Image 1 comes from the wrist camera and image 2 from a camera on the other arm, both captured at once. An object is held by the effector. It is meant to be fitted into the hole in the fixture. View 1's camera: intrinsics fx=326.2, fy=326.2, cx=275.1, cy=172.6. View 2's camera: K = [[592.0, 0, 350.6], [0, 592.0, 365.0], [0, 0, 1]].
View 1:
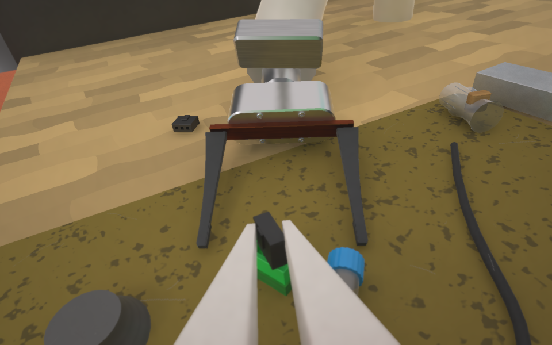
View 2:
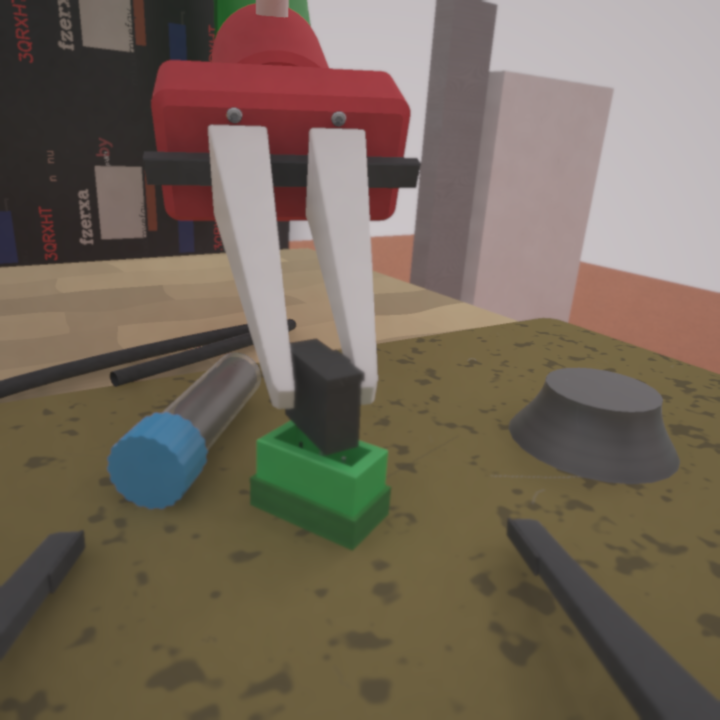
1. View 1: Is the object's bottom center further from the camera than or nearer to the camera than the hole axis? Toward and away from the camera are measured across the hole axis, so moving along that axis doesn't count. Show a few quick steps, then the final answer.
View 1: bottom at [271, 253], hole at [271, 251]
View 2: bottom at [320, 430], hole at [322, 444]
Let g be the gap along the axis, d the offset away from view 1's camera, and s the offset to the right in view 1
s ≈ 0.0 mm
In view 1 it looks -0.8 mm out along the axis: 0.65 g + 0.76 d = -0.8
In view 2 it looks 3.1 mm out along the axis: 0.88 g - 0.47 d - 0.09 s = 3.1
Solving: g = 2.0 mm, d = -2.8 mm
=> nearer

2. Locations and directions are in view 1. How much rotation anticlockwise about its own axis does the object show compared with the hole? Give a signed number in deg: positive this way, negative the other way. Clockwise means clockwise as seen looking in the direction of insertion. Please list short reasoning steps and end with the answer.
Across its bottom, its midline runs from [264, 256] to [278, 250]
Matched to the hole, that would run from [266, 258] to [276, 248]
So it's rolled about 28° clockwise
=> -28

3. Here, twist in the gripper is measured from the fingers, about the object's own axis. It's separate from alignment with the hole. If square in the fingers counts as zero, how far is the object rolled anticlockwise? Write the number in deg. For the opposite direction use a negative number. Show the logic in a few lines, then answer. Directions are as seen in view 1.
Across its bottom, its midline runs from [264, 256] to [278, 250]
Square in the fingers, that would run from [263, 254] to [279, 252]
So it's rolled about 20° anticlockwise
=> 20

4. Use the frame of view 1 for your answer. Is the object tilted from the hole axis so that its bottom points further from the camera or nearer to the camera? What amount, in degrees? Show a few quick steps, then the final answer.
If it were straight, the object would be seen about 41° from end-on
It's seen about 42° from end-on
Its rear end leans 42 - 41 = 1° further from the camera, so its bottom points nearer to the camera
=> nearer, 1 deg

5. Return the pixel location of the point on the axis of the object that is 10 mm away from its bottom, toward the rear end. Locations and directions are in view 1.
[270, 239]

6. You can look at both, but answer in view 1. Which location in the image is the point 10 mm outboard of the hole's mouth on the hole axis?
[269, 238]

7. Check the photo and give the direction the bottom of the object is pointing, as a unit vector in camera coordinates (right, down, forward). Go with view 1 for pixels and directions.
[0.05, 0.83, 0.56]

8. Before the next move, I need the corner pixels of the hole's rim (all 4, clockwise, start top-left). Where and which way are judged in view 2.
[272, 437], [296, 423], [372, 450], [351, 467]

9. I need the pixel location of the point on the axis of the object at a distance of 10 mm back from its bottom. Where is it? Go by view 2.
[320, 392]

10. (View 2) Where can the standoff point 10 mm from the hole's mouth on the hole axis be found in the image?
[323, 404]

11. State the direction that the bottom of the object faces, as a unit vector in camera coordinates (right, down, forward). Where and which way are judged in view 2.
[-0.03, 0.92, 0.40]

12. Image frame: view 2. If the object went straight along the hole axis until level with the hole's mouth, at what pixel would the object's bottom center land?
[320, 438]

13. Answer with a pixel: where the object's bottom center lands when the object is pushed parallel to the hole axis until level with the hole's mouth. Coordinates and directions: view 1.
[271, 255]
